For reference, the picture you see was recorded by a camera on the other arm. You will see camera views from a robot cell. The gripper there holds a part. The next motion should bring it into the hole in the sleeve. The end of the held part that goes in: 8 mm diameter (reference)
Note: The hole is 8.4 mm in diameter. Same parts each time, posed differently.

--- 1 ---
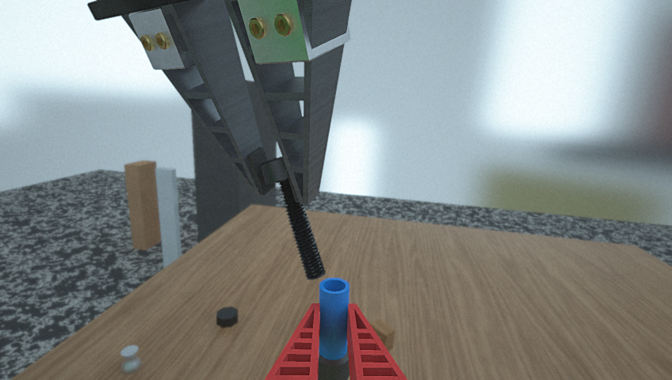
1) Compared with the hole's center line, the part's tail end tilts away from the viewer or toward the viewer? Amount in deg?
Away, 11°

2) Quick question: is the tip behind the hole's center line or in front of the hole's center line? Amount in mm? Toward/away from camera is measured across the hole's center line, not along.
Behind, 4.3 mm

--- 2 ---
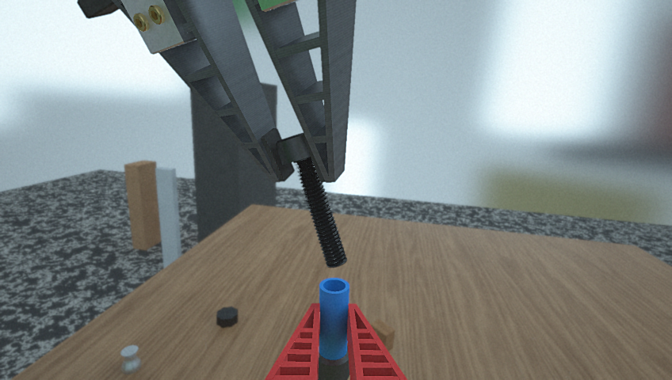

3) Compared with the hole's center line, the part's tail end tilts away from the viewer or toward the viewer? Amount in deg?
Away, 6°

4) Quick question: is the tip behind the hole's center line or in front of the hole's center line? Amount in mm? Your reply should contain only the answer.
In front, 3.0 mm

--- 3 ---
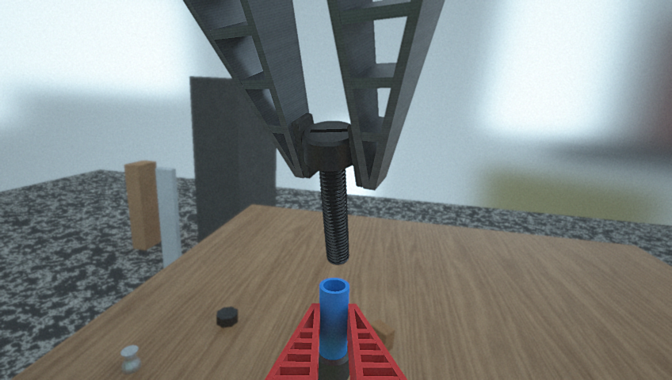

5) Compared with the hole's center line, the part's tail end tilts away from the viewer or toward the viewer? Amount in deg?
Toward, 20°

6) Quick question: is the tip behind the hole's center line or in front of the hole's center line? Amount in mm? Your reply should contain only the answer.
In front, 6.2 mm

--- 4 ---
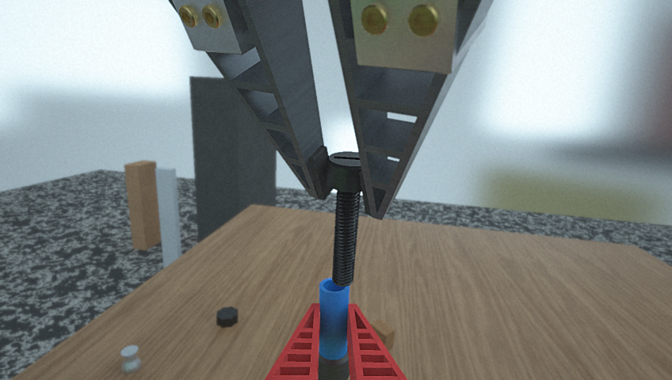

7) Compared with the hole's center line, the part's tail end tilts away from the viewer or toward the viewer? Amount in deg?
Toward, 10°

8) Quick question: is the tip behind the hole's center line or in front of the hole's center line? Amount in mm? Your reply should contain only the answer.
In front, 1.7 mm

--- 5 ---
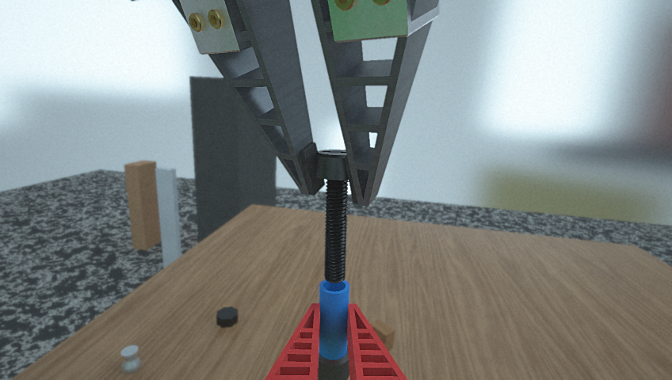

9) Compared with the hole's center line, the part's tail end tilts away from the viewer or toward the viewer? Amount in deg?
0°

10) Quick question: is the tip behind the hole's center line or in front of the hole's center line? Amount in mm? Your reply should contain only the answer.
0.0 mm
